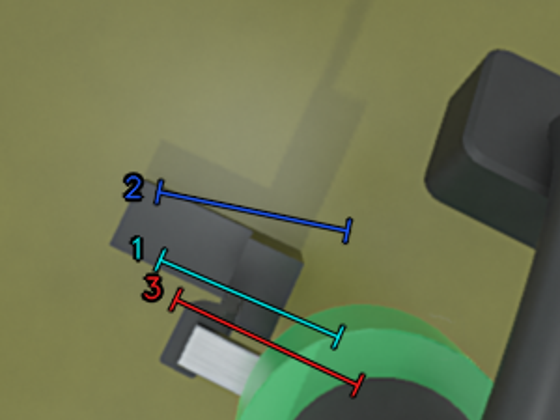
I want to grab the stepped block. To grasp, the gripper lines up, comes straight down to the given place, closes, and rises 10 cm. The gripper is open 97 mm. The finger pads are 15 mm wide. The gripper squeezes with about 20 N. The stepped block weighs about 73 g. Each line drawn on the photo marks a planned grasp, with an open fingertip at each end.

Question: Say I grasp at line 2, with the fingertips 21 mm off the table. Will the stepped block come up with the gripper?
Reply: No
